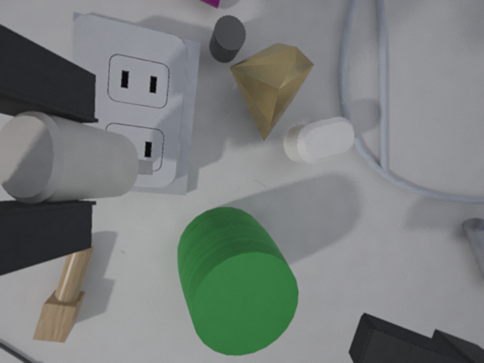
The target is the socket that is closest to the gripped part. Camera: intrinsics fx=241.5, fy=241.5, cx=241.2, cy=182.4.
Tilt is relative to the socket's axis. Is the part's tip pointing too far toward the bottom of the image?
Yes
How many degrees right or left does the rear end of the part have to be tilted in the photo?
28° right.
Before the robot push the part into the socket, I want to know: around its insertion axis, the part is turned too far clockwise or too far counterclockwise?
Too far counterclockwise
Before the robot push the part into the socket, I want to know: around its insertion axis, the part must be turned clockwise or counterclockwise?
Clockwise
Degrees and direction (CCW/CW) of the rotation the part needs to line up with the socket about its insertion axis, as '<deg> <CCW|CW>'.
5 CW
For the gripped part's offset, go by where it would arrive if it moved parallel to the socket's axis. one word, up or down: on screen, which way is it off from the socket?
down
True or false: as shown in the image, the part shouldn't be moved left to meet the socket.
False
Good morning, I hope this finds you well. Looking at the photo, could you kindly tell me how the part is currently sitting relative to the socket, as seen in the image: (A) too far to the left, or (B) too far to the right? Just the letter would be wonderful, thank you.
B
